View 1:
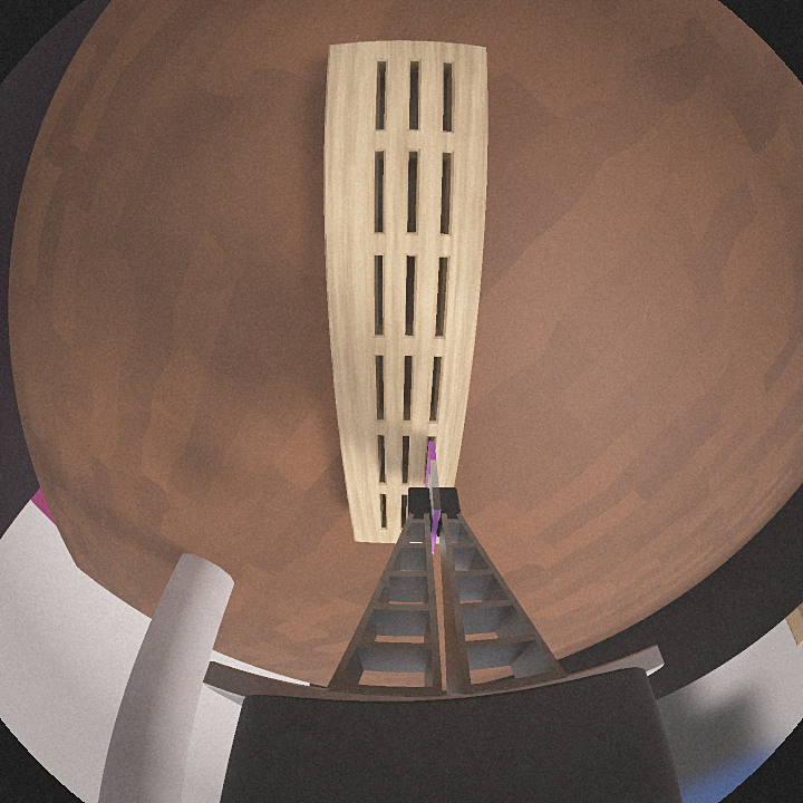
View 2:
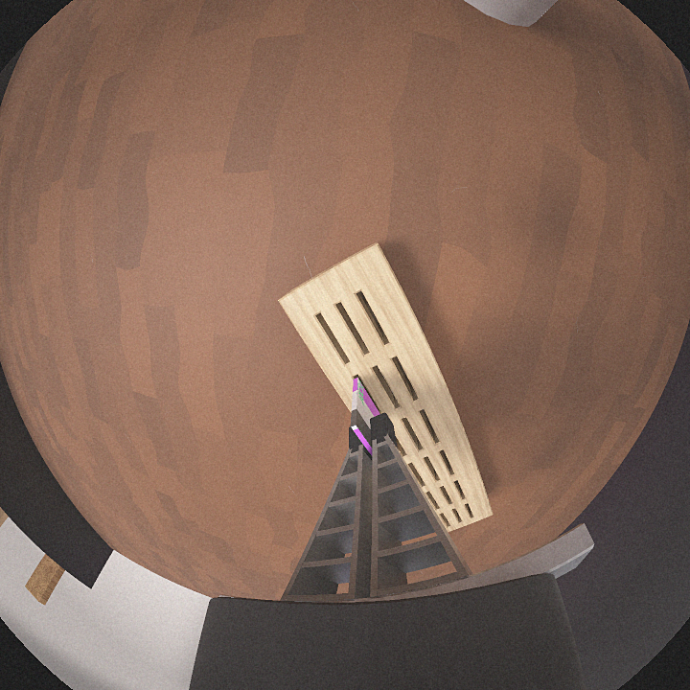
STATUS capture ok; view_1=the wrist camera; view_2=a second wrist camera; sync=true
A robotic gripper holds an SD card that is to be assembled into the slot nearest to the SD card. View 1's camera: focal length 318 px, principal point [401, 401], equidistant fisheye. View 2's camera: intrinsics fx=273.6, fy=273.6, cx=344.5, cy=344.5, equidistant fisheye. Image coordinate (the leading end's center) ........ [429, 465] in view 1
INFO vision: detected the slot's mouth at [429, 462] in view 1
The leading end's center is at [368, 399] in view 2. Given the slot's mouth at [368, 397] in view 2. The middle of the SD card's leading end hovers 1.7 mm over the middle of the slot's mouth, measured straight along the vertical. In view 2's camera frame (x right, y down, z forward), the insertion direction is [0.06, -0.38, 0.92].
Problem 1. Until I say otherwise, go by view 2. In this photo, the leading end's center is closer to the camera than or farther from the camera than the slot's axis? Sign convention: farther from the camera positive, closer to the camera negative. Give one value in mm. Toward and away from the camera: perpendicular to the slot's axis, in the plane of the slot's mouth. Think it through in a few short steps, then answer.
View 2: leading end at [368, 399], slot at [368, 397]
View 1: leading end at [429, 465], slot at [429, 462]
Let g be the gap along the axis, d the offset away from view 2's camera, and s the offset to the right in view 2
s ≈ 0.0 mm
In view 2 it looks 0.8 mm out along the axis: 0.54 g + 0.84 d = 0.8
In view 1 it looks 1.2 mm out along the axis: 0.66 g - 0.63 d - 0.4 s = 1.2
Solving: g = 1.7 mm, d = -0.1 mm
Final answer: -0.1
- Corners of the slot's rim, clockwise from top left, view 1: [428, 437], [435, 437], [430, 484], [424, 484]
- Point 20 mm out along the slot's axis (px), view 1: [432, 501]
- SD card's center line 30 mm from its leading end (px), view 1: [433, 529]
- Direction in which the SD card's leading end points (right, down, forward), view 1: [0.02, -0.51, 0.86]
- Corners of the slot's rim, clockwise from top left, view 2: [352, 377], [357, 375], [382, 415], [377, 417]
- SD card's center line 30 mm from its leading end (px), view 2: [369, 445]
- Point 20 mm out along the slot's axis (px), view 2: [369, 425]
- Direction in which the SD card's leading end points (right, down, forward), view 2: [0.06, -0.37, 0.93]
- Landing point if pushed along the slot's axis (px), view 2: [368, 397]
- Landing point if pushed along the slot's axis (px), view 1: [429, 462]
